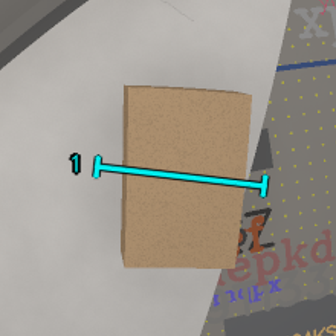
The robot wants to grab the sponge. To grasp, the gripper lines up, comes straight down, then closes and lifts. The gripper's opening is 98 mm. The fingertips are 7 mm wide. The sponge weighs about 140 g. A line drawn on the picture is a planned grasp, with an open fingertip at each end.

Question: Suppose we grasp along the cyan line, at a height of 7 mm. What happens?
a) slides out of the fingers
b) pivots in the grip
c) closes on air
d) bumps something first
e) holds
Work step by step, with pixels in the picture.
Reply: Open fingertips: [97, 166] and [264, 186]
Way in: clear.
The fingers overlap it by 20 mm from their tips.
They meet a corner or a slope.
That's too steep for friction to hold.
Answer: a
